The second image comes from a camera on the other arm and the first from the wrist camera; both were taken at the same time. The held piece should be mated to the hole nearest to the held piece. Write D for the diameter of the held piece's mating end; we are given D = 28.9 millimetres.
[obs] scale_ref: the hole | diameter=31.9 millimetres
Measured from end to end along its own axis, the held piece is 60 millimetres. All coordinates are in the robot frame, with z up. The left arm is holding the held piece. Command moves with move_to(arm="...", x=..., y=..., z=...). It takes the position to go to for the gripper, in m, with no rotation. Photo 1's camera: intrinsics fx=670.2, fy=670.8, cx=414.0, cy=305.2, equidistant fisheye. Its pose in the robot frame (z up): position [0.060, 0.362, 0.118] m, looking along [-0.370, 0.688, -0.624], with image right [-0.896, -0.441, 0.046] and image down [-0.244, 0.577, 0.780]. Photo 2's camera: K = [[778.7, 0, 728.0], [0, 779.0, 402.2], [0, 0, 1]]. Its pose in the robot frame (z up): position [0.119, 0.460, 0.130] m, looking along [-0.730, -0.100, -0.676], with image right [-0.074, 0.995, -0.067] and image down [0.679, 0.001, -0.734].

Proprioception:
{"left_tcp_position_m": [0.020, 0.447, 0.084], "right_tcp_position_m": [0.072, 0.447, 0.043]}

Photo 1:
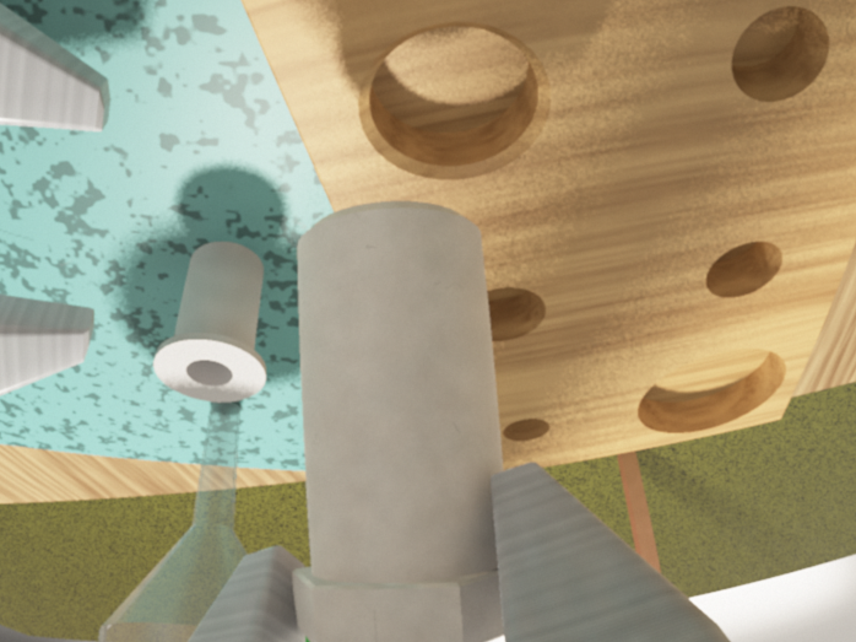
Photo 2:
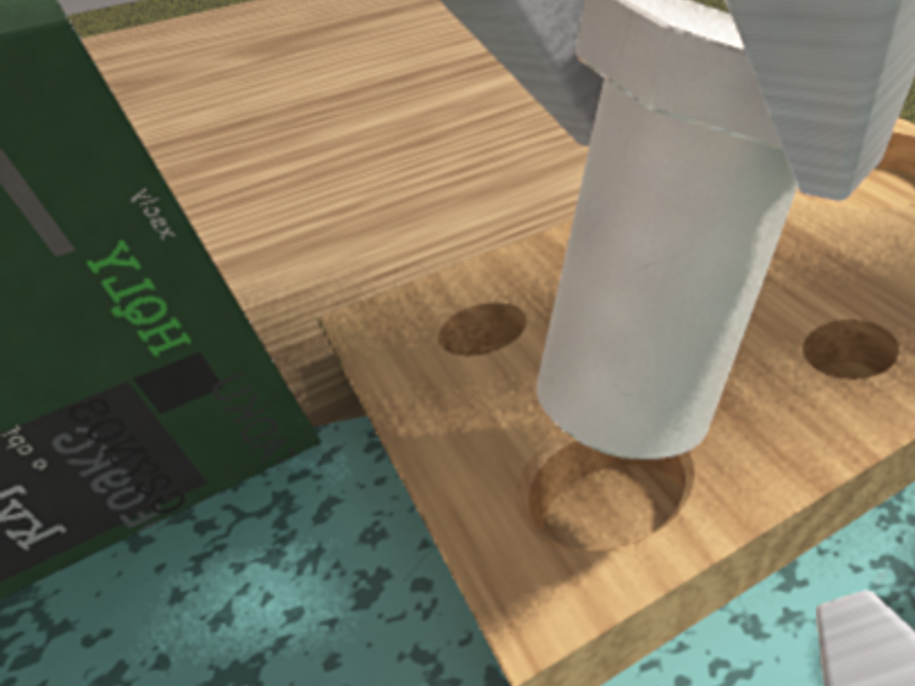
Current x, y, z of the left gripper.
[0.020, 0.447, 0.084]
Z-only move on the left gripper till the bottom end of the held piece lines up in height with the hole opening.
move_to(arm="left", x=0.020, y=0.447, z=0.056)
